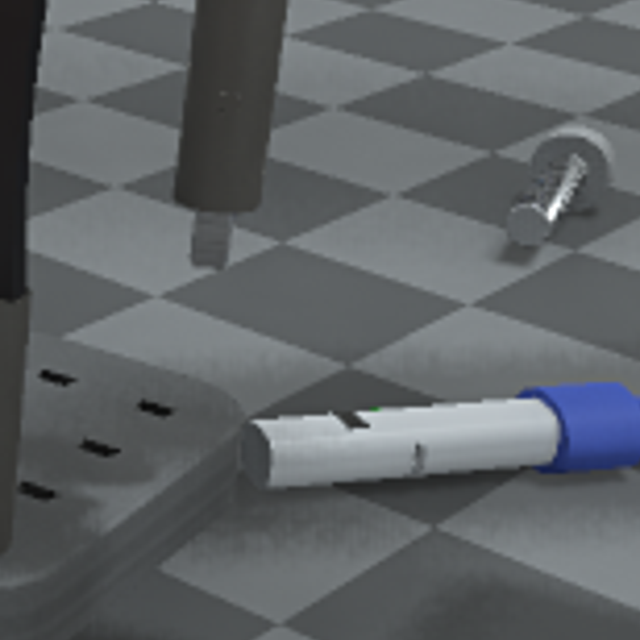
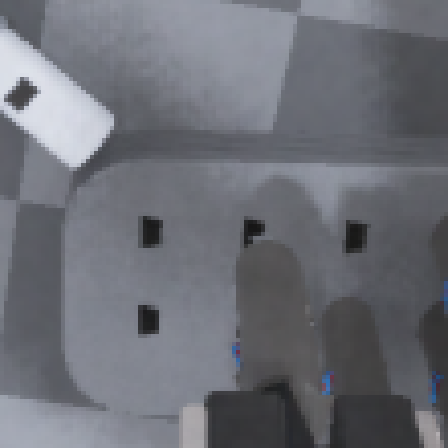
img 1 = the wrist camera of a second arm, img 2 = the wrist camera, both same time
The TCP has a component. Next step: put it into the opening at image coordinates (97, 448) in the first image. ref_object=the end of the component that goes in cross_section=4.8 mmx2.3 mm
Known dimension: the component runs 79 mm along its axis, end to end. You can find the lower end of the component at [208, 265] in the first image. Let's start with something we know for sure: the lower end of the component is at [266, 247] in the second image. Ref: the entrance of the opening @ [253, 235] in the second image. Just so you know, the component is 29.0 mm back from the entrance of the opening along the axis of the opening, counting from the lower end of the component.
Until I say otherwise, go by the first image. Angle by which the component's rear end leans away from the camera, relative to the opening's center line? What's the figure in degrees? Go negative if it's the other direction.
0

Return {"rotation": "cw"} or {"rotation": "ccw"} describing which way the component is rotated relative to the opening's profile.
{"rotation": "ccw"}

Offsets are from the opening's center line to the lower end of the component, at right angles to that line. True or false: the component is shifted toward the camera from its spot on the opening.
True

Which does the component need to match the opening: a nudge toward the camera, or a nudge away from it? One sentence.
It needs a nudge away from the camera.
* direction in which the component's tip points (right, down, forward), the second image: [0.03, -0.52, 0.85]
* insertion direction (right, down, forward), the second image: [0.03, -0.52, 0.85]
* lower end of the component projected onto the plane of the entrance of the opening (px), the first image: [181, 474]
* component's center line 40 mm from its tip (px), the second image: [286, 410]
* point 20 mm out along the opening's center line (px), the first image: [112, 308]
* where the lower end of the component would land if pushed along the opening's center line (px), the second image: [255, 161]
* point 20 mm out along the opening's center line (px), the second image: [260, 296]
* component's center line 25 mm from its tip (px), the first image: [233, 65]

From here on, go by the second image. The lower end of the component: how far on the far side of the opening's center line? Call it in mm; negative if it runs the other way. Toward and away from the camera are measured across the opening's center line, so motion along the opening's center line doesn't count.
-12.2
